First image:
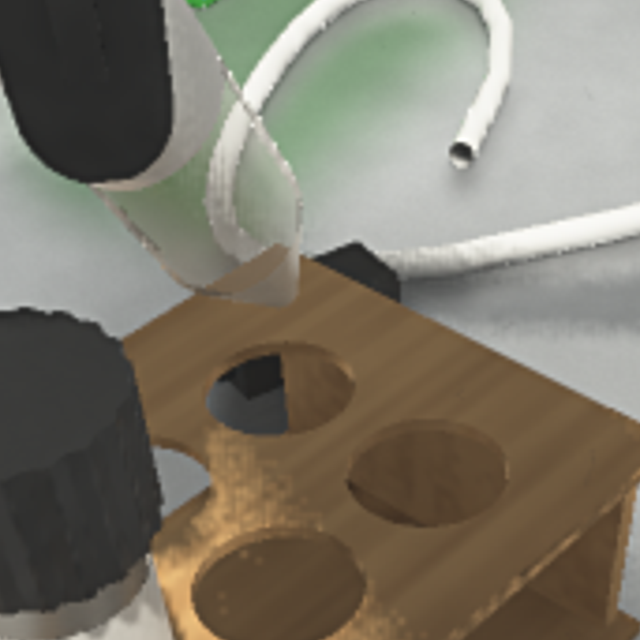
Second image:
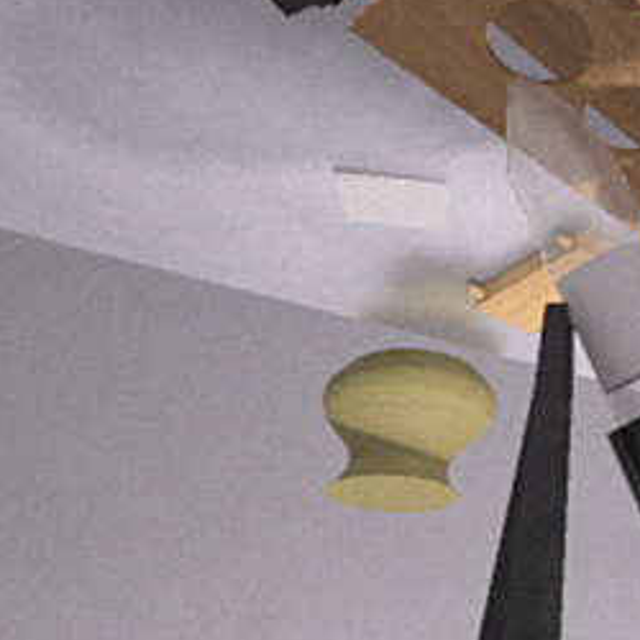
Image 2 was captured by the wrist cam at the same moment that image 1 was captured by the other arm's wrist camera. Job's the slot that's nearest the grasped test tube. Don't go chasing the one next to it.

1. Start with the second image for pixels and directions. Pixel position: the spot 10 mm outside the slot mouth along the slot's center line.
(536, 78)

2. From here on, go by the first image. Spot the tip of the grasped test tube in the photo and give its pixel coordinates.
(281, 291)

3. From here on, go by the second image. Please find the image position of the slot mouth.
(540, 44)

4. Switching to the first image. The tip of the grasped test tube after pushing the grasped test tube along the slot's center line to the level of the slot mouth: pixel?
(290, 375)

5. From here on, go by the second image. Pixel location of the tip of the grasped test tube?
(520, 80)

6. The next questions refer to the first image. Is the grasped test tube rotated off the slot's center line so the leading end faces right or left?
Right

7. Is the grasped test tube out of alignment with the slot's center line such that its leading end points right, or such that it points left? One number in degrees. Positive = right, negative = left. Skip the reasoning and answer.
19

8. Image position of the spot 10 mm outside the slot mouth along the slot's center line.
(271, 321)

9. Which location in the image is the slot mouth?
(279, 387)

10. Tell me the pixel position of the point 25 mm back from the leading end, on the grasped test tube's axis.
(194, 176)

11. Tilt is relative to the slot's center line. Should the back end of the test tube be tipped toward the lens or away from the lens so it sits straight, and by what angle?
Away from the lens, 26°

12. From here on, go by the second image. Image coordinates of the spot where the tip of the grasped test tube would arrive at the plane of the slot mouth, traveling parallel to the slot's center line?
(526, 36)

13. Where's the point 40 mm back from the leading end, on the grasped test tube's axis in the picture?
(614, 279)

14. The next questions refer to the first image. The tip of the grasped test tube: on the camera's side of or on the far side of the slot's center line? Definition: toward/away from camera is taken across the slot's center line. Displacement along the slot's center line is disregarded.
Far side

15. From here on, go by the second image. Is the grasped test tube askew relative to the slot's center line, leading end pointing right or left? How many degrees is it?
Left, 29 degrees

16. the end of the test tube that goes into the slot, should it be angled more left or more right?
right
